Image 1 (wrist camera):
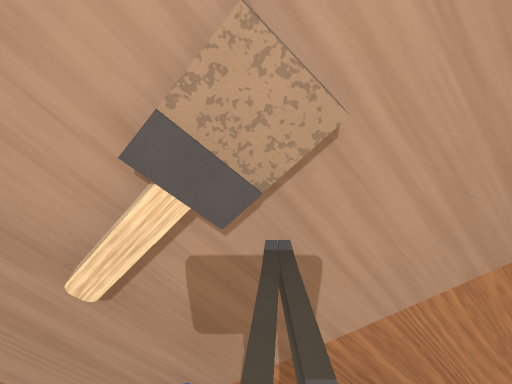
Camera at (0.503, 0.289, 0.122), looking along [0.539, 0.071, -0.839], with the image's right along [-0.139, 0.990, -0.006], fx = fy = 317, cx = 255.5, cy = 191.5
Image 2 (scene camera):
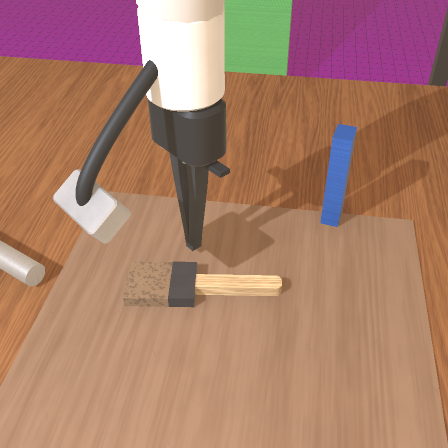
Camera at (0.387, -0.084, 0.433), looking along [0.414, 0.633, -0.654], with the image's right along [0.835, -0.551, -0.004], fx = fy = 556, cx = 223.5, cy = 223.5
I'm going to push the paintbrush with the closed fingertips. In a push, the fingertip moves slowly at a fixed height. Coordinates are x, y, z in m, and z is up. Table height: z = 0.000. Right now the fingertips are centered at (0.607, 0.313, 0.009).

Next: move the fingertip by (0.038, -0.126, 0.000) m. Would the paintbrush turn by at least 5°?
Yes.

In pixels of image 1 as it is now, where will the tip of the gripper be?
(23, 278)

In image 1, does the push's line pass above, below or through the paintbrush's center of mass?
Below it
